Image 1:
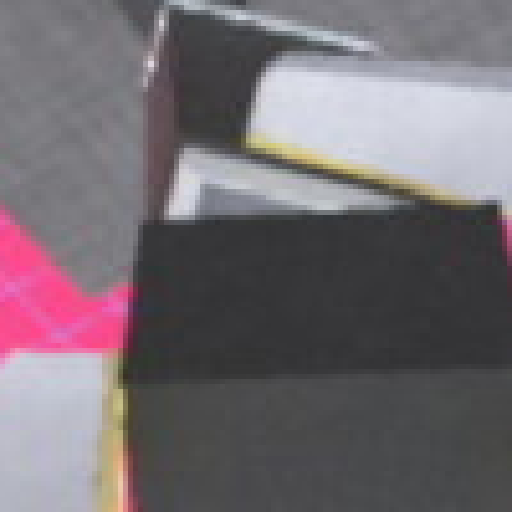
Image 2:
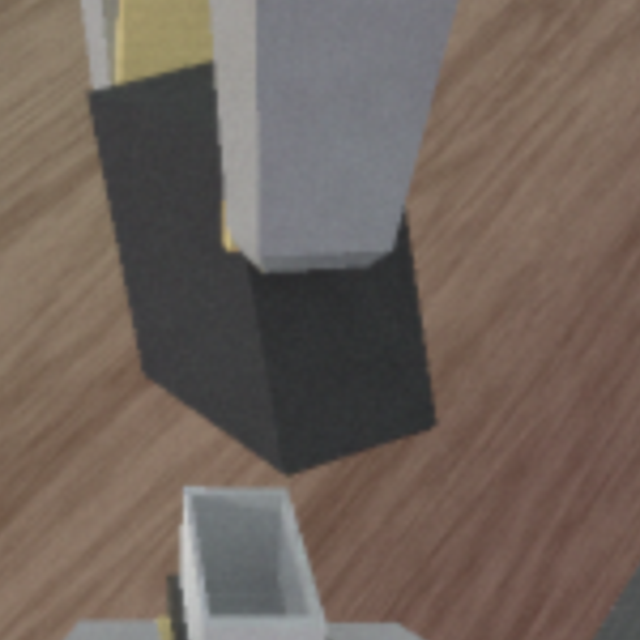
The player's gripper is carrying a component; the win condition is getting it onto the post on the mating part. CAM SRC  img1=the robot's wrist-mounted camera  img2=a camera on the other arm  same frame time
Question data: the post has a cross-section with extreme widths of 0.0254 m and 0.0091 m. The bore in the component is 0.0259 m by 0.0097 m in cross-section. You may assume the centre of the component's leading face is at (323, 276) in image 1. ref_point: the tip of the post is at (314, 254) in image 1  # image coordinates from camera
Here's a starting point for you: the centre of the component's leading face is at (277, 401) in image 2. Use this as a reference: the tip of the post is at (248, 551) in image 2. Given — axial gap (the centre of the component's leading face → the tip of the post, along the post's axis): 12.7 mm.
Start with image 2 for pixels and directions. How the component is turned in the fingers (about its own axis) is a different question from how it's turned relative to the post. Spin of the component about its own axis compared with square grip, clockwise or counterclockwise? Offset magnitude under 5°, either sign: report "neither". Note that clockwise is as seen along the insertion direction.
counterclockwise
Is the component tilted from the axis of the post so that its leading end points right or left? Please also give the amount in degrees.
right, 11.8°
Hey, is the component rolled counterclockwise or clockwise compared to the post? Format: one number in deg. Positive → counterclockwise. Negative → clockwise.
18.8
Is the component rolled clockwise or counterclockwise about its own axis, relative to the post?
counterclockwise
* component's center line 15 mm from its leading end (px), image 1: (327, 374)
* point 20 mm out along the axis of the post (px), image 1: (335, 329)
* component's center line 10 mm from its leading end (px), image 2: (256, 282)
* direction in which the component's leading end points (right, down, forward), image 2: [0.20, 0.93, 0.30]
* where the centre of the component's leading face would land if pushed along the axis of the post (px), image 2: (270, 546)
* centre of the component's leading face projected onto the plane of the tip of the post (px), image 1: (310, 232)
